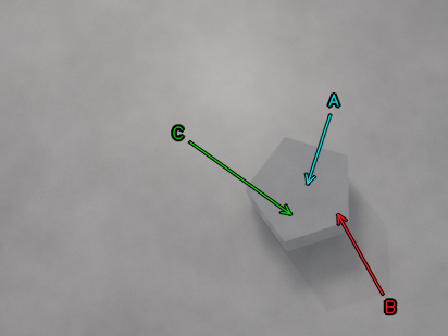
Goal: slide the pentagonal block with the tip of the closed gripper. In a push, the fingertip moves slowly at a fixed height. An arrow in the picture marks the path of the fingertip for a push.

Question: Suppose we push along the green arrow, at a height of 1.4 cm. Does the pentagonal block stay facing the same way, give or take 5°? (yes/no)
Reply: no
